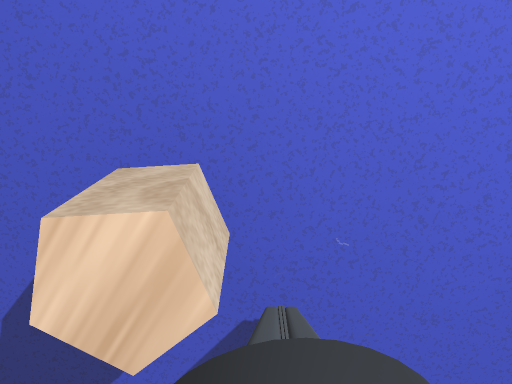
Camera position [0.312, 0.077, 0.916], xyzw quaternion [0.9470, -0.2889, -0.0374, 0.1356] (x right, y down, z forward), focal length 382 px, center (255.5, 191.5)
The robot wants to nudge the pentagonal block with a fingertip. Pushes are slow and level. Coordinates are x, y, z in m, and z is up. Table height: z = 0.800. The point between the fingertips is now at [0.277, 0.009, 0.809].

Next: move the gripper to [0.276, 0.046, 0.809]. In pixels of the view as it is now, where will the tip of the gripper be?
[211, 239]

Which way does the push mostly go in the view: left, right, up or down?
up

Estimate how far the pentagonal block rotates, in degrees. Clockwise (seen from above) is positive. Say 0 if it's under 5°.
-28
